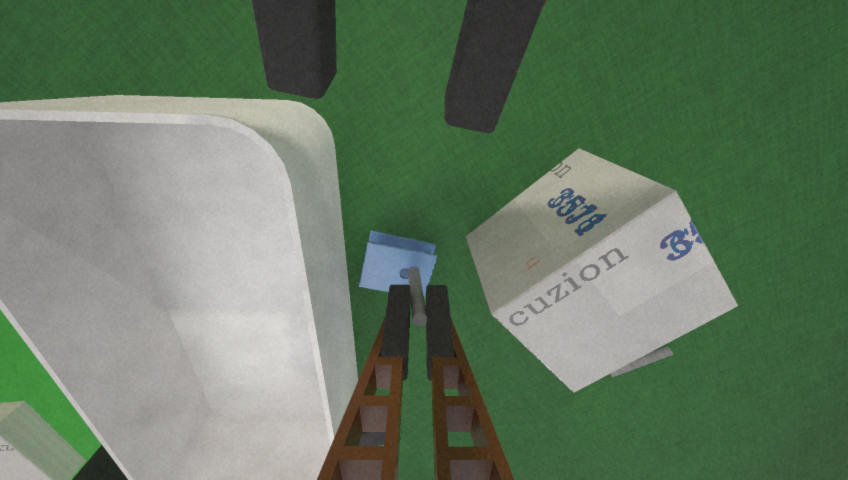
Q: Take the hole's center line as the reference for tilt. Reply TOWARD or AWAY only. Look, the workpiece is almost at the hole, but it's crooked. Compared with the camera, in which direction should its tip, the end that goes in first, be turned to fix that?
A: TOWARD

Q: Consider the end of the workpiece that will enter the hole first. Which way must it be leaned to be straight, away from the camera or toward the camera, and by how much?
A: Toward the camera, 5°

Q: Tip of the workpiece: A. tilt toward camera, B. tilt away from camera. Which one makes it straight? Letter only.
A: A

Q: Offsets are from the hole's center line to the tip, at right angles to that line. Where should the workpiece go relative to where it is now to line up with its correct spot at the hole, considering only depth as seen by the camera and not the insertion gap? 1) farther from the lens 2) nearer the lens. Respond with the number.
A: 1

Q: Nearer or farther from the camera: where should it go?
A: farther

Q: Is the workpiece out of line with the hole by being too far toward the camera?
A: Yes

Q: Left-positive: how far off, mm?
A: -4.1 mm

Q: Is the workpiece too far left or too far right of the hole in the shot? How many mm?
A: Right, 4.1 mm

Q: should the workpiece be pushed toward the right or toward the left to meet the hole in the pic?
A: toward the left

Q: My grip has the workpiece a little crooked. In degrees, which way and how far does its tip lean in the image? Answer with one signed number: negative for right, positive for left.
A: 3°
